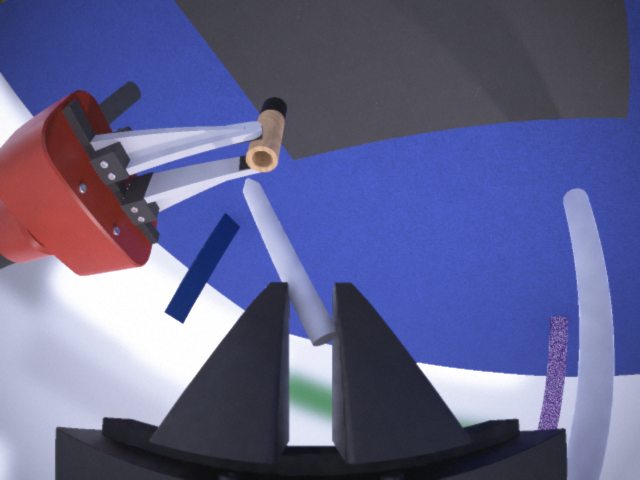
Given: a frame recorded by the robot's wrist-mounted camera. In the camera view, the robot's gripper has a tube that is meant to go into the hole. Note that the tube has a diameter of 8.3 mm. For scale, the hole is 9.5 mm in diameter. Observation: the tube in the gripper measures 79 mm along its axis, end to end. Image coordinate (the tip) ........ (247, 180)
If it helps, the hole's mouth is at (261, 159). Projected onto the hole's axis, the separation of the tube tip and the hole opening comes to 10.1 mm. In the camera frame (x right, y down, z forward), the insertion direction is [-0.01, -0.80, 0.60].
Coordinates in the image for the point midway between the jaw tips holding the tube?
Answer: (311, 288)
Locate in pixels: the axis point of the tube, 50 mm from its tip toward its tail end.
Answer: (287, 263)
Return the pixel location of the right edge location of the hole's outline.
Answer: (271, 162)
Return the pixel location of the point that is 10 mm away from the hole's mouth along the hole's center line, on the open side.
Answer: (258, 173)
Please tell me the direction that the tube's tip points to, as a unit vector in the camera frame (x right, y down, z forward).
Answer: [-0.43, -0.69, 0.58]
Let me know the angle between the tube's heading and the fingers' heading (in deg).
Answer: 26 deg
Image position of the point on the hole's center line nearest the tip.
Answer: (258, 173)
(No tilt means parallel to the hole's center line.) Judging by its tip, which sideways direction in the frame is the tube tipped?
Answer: Left
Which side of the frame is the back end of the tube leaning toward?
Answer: Right
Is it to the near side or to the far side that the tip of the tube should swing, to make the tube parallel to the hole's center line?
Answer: near side
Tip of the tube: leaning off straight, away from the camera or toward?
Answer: Away
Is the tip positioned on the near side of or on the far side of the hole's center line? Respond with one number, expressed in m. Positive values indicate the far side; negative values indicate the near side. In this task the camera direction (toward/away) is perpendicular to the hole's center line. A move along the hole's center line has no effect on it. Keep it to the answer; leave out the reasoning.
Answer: 0.0052
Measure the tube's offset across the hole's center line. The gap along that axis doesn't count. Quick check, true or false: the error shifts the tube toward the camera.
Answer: False
